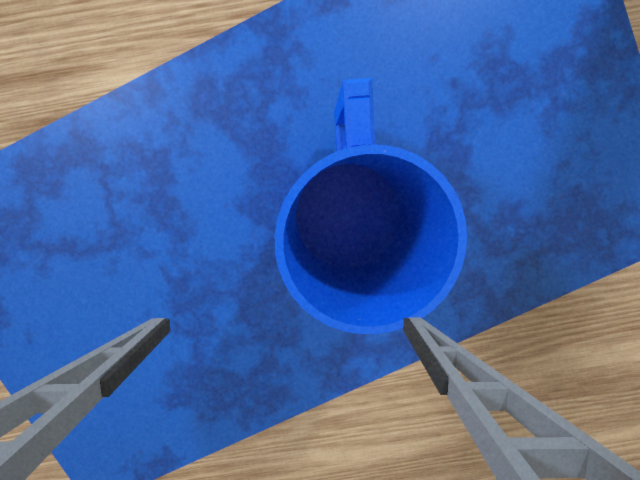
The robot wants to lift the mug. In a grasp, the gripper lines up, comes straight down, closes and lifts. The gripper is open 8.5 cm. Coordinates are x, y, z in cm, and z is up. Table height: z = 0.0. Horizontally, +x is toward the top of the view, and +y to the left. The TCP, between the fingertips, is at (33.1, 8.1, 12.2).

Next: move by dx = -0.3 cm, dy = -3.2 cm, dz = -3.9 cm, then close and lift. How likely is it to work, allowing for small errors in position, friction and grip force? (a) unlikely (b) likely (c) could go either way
a
